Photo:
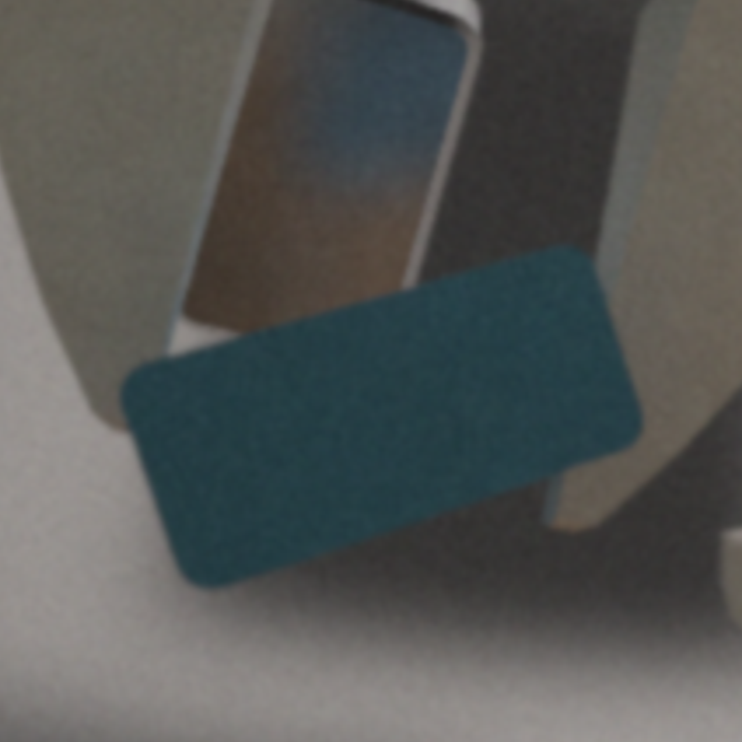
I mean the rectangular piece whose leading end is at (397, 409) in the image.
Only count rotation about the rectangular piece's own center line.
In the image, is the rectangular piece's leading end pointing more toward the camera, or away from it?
Toward
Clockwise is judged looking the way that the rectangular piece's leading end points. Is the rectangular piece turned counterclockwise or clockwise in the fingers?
Clockwise
